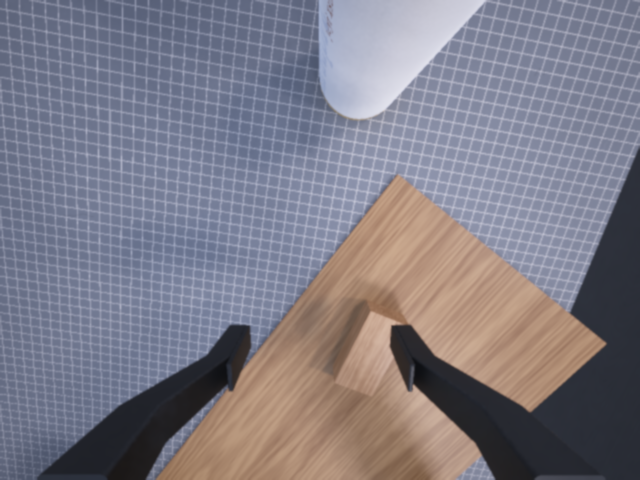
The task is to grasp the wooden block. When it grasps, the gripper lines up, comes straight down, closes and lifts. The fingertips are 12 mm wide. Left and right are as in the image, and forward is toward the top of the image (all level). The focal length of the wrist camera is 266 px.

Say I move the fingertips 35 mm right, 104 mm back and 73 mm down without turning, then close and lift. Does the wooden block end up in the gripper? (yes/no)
no
